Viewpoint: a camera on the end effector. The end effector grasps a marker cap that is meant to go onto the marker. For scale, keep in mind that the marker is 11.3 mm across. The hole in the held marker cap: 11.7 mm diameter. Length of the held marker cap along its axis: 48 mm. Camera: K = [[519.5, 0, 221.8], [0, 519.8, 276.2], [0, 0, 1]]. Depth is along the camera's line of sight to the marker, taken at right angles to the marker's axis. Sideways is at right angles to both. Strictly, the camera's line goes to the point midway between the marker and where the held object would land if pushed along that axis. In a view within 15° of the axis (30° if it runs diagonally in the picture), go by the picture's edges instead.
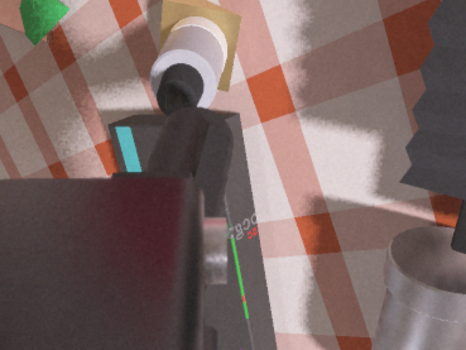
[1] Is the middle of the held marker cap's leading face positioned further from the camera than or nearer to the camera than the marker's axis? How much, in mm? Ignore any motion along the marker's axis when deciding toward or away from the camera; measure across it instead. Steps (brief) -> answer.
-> Leading end at (197, 140), marker at (172, 110)
Gap along the axis ≈ 19.4 mm
Pushed straight on, it lands at (209, 99)
Its miss has a component of 24.3 px nearer to the camera
Scale that way ≈ 3.93 px/mm
Offset = 24.3 / 3.93 = 6.2 mm
Final answer: 6.2 mm nearer
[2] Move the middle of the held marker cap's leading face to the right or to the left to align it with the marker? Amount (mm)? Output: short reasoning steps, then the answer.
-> Leading end at (197, 140), marker at (172, 110)
Gap along the axis ≈ 19.4 mm
Pushed straight on, it lands at (209, 99)
Its miss has a component of 31.4 px to the right
Scale that way ≈ 4.29 px/mm
Offset = 31.4 / 4.29 = 7.3 mm
Final answer: 7.3 mm left
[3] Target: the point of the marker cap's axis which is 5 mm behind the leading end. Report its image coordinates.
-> (193, 153)
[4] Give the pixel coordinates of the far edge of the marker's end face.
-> (170, 117)
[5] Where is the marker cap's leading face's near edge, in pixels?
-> (209, 108)
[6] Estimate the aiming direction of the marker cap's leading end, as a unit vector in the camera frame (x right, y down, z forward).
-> [0.11, -0.68, 0.72]
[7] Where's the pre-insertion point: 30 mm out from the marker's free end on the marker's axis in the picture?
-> (144, 179)
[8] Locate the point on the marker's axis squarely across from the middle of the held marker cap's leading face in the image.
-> (155, 152)
